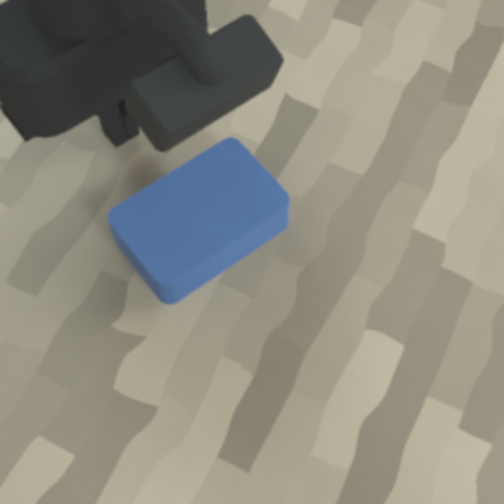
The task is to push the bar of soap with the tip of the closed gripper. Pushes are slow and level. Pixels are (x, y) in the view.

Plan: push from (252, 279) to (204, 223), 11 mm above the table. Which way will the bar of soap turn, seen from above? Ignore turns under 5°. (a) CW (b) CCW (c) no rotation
c
